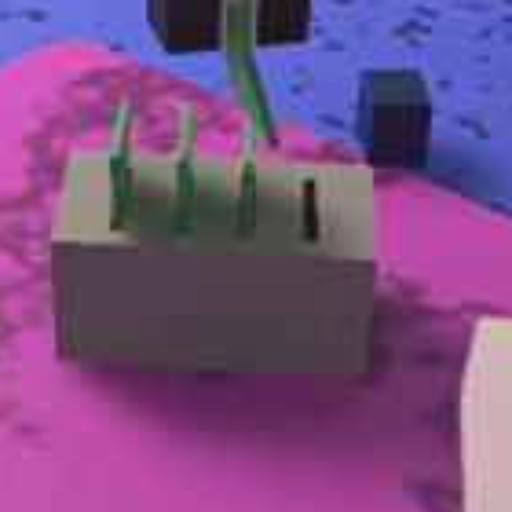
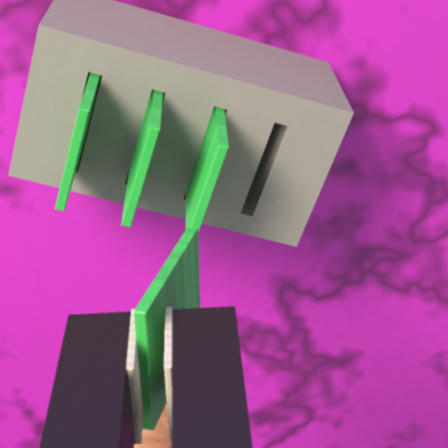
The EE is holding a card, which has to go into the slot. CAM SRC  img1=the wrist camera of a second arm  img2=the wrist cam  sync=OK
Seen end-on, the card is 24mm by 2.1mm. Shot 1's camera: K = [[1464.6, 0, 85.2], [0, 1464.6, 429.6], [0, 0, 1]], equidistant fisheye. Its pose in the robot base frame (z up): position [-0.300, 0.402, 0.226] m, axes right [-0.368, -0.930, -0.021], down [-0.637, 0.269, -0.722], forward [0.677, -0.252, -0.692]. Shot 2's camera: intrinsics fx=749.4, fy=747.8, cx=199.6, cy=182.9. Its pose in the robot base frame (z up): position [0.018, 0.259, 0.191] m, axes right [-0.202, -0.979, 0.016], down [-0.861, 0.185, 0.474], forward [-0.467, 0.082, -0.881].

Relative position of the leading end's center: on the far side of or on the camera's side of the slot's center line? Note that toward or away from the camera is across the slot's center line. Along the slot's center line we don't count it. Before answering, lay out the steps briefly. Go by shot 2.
Shot 2: leading end at x=195, y=279, slot at x=263, y=171
Shot 1: leading end at x=258, y=124, slot at x=310, y=209
Let g be the gap along the axis, d the offset away from shot 2's camera, and s the offset to the right in shot 2
s ≈ -17.3 mm
In shot 2 it looks 19.1 mm out along the axis: 0.47 g + 0.88 d + 0.09 s = 19.1
In shot 1 it looks 16.7 mm out along the axis: 0.82 g - 0.51 d + 0.25 s = 16.7
Solving: g = 30.2 mm, d = 7.3 mm
Answer: far side

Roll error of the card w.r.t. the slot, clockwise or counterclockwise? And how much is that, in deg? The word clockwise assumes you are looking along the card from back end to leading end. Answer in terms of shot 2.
counterclockwise, 19°

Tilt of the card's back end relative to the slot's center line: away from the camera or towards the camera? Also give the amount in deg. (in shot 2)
towards, 7°

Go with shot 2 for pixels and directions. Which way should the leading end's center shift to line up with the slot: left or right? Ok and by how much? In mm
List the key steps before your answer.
Leading end at x=195, y=279, slot at x=263, y=171
Gap along the axis ≈ 30.2 mm
Pushed straight in, it lands at x=193, y=205
Its miss has a component of 72.6 px left
Scale that way ≈ 4.21 px/mm
Offset = 72.6 / 4.21 = 17.2 mm
Answer: right, 17.2 mm

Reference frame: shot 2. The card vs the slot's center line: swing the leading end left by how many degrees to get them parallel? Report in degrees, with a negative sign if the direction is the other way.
16

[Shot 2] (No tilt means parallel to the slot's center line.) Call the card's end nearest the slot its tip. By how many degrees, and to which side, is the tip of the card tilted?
16° to the right
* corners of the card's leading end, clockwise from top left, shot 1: x=237, y=101, x=246, y=98, x=280, y=148, x=271, y=151
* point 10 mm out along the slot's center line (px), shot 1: x=313, y=172
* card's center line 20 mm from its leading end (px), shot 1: x=233, y=42
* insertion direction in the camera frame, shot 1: [0.02, 0.72, 0.69]
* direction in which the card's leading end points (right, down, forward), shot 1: [0.31, 0.71, 0.63]
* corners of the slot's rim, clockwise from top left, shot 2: x=274, y=122, x=287, y=126, x=252, y=216, x=240, y=213
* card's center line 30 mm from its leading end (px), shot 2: x=147, y=366
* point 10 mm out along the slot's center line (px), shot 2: x=267, y=191
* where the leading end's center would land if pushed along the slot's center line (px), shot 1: x=251, y=240
